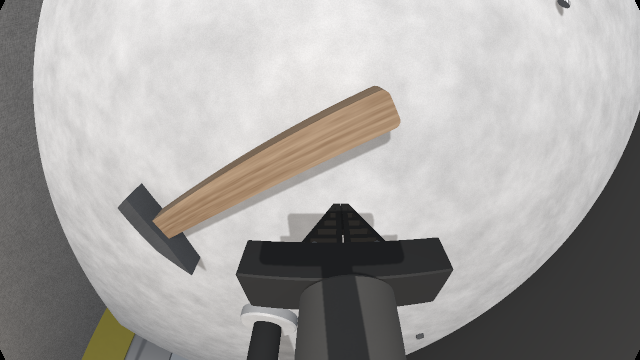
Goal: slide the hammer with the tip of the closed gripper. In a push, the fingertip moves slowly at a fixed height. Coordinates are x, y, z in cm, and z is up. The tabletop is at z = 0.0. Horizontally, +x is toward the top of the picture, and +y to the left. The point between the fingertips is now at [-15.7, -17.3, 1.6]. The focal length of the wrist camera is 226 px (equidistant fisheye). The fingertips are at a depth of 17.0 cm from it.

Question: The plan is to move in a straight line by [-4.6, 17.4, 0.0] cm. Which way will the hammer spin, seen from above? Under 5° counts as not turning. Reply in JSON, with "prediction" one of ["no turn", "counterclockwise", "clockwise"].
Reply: {"prediction": "no turn"}
